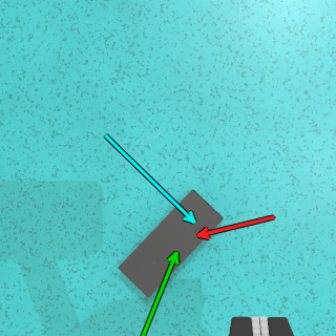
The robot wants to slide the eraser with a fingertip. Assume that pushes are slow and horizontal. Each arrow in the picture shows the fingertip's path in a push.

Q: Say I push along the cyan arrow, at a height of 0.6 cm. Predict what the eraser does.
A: It slides, and turns clockwise by about 45° (seen from above).
